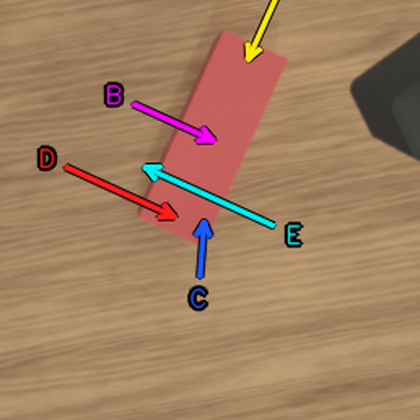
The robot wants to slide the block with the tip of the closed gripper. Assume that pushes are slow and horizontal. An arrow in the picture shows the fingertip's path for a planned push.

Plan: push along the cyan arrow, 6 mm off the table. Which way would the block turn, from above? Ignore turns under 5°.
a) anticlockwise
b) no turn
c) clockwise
c
